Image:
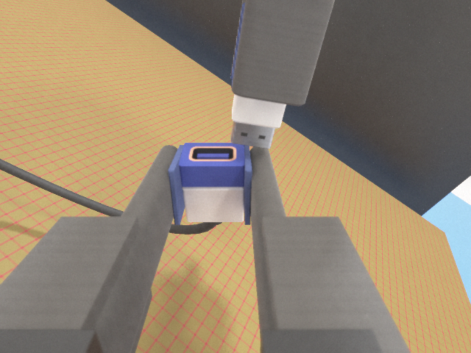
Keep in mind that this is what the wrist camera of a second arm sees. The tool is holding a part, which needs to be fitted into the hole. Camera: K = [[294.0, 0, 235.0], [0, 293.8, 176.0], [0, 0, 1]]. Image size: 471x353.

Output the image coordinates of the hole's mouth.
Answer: [213, 153]
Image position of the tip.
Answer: [250, 142]
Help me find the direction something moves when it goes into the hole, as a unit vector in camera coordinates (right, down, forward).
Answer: [0.00, 0.79, 0.61]
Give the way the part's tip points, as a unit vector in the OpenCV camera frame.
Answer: [-0.17, 0.86, 0.49]
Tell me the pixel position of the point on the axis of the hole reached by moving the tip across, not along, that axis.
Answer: [212, 144]
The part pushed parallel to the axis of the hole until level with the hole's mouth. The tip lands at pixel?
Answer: [249, 152]
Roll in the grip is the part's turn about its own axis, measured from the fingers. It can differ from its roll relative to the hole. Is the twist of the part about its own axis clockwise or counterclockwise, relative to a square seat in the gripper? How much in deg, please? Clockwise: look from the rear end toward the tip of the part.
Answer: 0 degrees
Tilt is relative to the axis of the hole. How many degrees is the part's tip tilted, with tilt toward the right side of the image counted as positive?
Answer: -10°
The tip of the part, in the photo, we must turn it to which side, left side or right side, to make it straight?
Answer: right
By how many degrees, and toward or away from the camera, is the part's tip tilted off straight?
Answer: 8 degrees, toward the camera.
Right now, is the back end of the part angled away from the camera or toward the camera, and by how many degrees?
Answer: Away from the camera, 8 degrees
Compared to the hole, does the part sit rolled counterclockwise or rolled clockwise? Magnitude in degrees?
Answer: counterclockwise, 1 degree
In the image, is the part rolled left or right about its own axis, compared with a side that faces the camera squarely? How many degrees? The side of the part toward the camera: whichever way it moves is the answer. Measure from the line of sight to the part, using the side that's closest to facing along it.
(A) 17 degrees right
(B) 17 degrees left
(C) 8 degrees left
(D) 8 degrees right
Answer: D
